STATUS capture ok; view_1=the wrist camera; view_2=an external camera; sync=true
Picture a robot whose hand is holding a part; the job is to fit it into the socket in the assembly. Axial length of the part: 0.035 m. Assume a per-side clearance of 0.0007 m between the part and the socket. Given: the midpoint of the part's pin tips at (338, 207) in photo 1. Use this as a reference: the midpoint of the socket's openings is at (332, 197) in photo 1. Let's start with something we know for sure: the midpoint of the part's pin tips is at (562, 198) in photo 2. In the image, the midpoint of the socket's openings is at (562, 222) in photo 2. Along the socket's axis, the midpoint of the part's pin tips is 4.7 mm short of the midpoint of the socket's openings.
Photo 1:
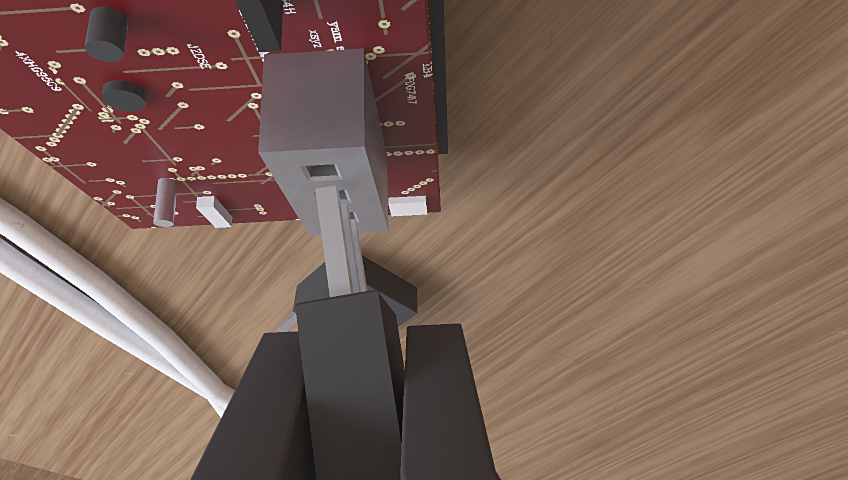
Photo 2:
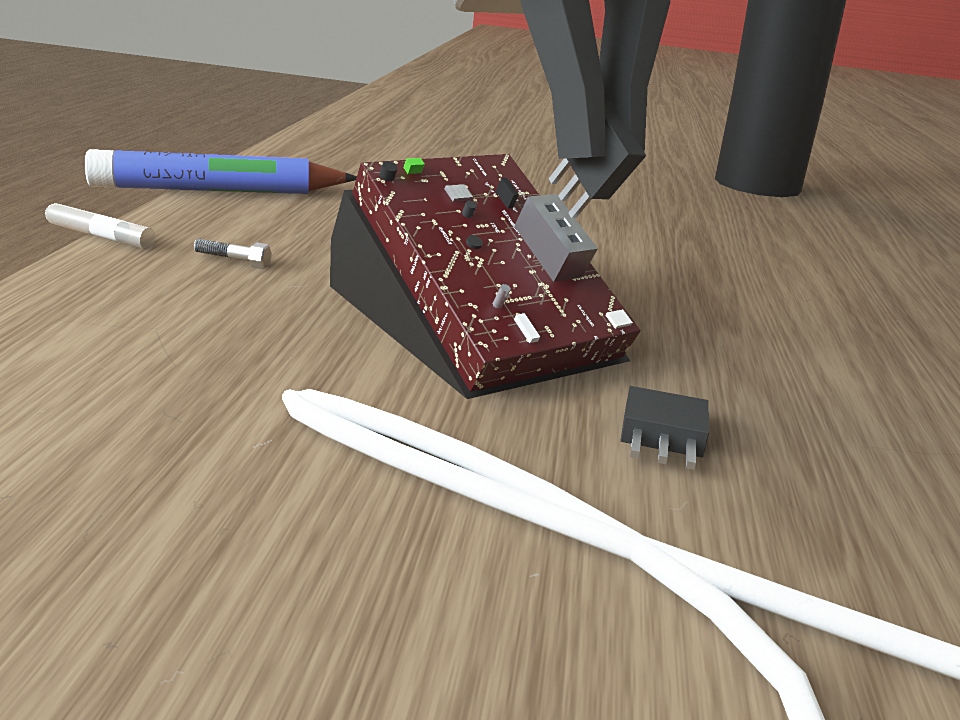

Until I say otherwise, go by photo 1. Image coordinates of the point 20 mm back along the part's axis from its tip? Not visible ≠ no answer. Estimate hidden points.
(360, 361)
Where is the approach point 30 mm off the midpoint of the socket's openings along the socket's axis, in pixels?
(330, 412)
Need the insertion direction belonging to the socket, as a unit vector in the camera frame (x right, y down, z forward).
[-0.04, -0.94, 0.35]
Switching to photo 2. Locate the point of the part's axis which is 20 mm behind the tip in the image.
(593, 158)
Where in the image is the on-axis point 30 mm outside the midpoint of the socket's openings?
(597, 154)
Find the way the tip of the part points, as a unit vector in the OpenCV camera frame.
[-0.47, 0.55, 0.69]
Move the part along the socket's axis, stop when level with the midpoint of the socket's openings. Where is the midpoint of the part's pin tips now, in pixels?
(557, 208)
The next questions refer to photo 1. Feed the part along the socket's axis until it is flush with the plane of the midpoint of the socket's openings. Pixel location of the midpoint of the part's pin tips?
(338, 175)
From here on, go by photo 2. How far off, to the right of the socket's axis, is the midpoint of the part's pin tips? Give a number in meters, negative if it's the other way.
-0.0040
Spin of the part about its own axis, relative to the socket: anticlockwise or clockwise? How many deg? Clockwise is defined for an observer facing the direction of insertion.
0°
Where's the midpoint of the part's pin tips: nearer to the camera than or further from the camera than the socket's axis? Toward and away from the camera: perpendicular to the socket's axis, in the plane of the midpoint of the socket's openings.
further
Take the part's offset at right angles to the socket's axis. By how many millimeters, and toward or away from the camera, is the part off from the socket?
6.3 mm away from the camera.
